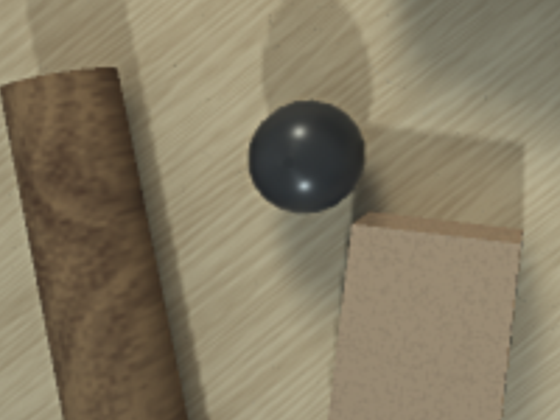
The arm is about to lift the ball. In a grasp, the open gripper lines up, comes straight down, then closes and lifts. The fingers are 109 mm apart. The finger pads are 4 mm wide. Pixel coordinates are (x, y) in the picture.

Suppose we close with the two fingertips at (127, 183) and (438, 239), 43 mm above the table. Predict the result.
The fingers miss it, and close on air.
